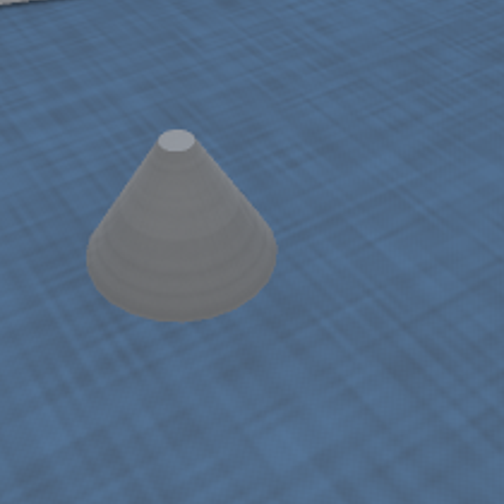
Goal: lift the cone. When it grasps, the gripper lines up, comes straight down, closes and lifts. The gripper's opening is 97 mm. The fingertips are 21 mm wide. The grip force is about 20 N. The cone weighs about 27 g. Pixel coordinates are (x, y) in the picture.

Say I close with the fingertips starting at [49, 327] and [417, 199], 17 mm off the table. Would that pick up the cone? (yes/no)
no
